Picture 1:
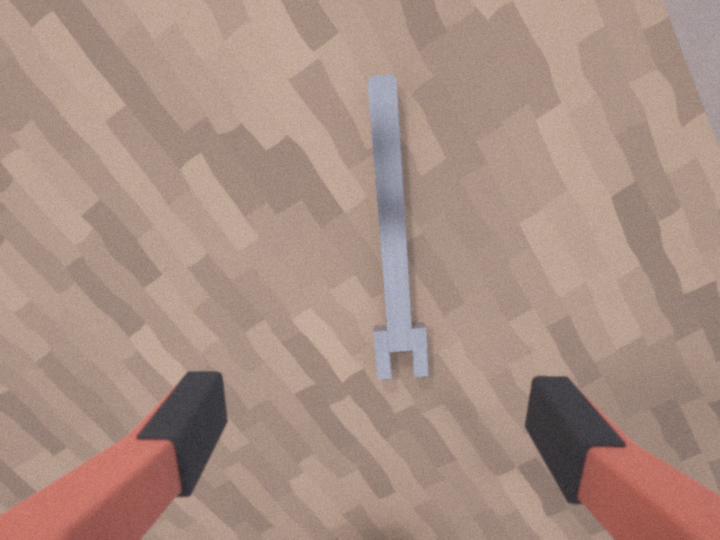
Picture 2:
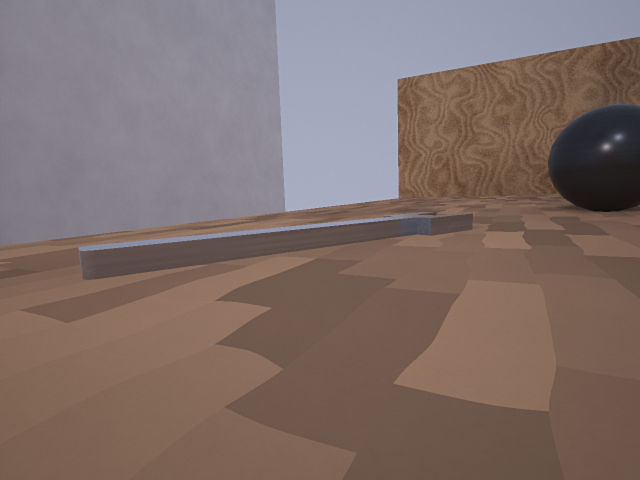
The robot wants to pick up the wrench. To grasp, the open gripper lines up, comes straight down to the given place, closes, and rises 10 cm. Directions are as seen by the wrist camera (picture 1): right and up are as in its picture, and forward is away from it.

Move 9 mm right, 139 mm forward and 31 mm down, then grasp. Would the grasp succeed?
Yes.
